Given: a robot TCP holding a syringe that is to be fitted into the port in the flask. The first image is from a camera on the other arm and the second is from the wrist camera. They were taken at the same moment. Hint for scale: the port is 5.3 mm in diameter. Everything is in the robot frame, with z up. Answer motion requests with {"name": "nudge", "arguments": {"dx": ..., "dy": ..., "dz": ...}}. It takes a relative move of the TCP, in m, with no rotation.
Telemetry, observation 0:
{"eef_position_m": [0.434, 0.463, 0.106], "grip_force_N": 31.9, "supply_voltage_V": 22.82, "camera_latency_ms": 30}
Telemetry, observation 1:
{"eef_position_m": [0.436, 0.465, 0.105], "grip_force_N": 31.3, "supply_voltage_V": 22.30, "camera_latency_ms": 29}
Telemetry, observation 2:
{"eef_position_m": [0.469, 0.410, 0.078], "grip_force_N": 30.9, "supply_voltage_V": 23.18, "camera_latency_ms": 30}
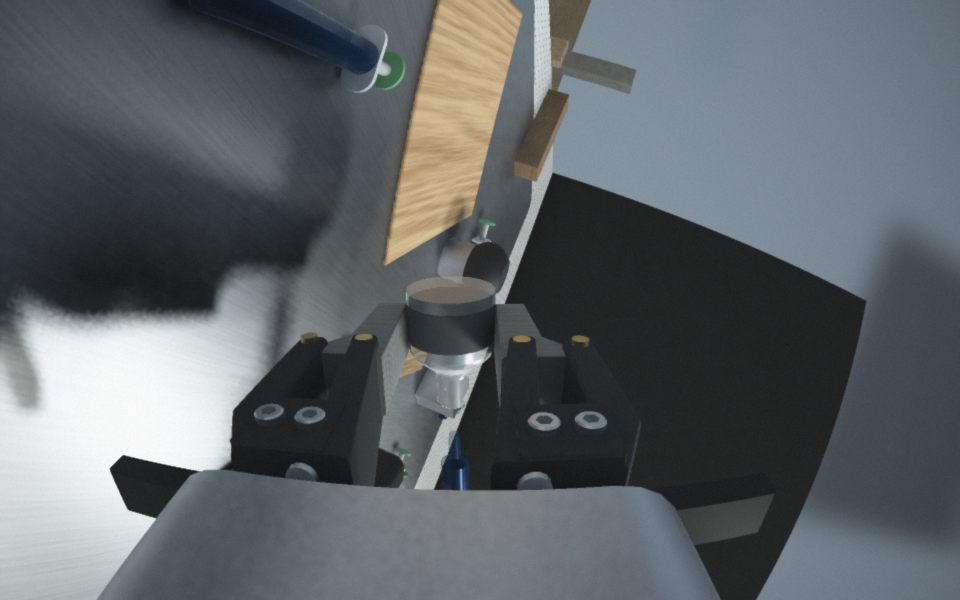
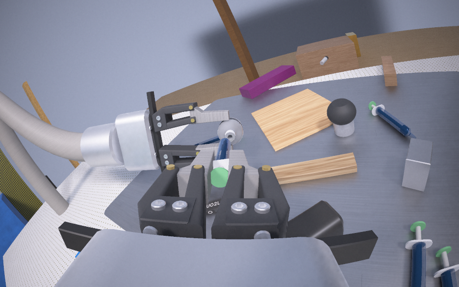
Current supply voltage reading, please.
23.18 V
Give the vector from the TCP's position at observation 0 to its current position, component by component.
[0.035, -0.053, -0.028]
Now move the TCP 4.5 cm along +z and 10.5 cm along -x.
{"name": "nudge", "arguments": {"dx": -0.105, "dy": 0.000, "dz": 0.045}}
